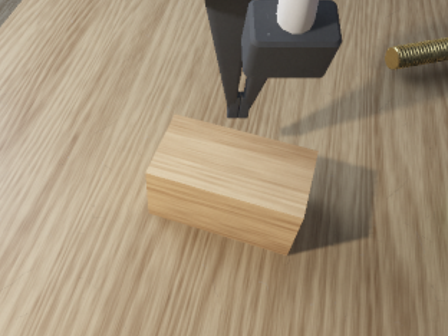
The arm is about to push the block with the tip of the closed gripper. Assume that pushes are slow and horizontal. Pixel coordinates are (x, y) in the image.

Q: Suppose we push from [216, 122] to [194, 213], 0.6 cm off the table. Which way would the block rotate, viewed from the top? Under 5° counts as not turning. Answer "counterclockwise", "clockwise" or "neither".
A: counterclockwise
